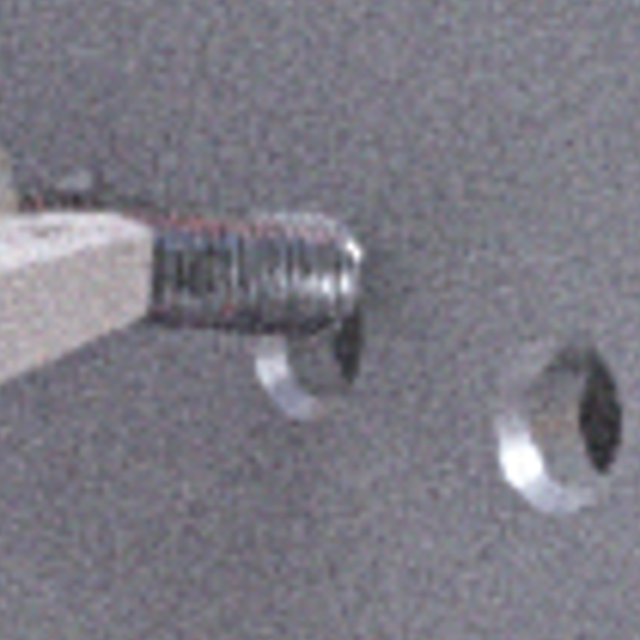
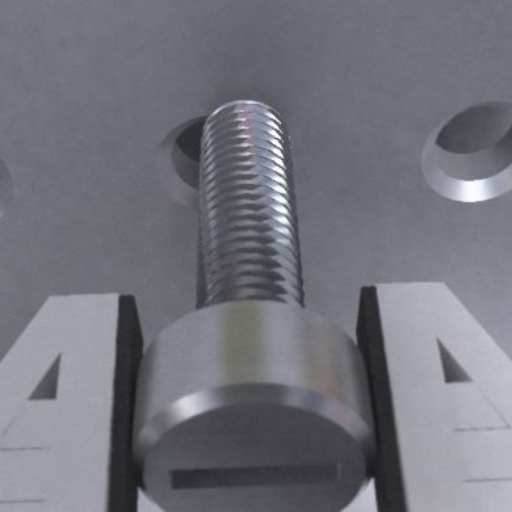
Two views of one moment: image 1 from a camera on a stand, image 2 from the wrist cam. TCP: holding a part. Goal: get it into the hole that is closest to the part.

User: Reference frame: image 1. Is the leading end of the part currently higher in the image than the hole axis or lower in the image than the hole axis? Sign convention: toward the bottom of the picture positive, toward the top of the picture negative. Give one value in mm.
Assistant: -3.5

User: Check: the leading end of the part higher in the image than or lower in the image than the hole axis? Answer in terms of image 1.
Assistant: Higher

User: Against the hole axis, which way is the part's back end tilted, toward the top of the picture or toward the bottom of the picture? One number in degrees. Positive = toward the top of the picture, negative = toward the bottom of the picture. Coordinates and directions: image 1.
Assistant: 5

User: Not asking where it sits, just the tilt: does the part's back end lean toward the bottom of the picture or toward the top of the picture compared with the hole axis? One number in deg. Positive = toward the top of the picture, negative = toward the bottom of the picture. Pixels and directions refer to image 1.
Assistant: 5

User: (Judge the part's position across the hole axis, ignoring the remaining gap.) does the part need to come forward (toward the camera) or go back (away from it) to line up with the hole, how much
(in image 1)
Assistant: back, 3.7 mm

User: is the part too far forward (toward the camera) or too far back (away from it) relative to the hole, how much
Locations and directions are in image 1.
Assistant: too far forward, 3.7 mm
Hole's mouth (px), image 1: [306, 332]
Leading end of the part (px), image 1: [323, 277]
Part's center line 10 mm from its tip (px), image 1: [200, 266]
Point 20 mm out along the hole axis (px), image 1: [56, 339]
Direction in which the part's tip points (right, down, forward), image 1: [0.79, -0.01, 0.61]
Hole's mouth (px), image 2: [217, 167]
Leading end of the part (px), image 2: [245, 138]
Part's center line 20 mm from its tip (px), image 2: [249, 288]
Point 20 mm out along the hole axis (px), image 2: [219, 329]
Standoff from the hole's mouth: 1.6 mm
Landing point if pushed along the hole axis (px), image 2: [245, 127]
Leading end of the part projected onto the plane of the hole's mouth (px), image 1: [342, 277]

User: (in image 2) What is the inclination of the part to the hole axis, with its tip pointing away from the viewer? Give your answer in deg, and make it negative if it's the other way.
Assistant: 5

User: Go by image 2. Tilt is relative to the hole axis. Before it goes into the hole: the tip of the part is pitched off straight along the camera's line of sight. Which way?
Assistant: Away from the lens
